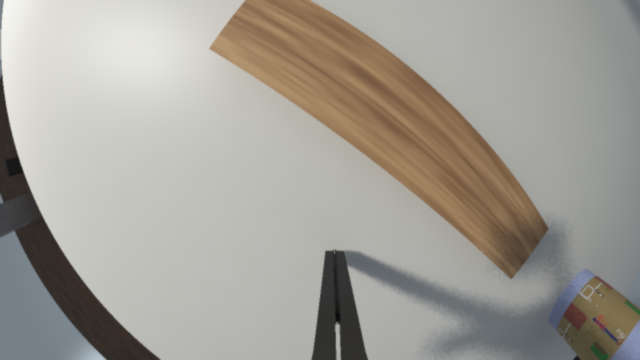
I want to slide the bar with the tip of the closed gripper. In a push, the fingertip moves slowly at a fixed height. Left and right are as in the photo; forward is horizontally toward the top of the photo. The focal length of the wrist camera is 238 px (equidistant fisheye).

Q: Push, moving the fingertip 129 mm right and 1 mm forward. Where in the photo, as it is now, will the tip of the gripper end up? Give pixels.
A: [542, 233]

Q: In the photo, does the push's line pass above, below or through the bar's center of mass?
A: Below it

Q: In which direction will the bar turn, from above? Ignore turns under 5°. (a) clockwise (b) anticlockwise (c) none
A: b
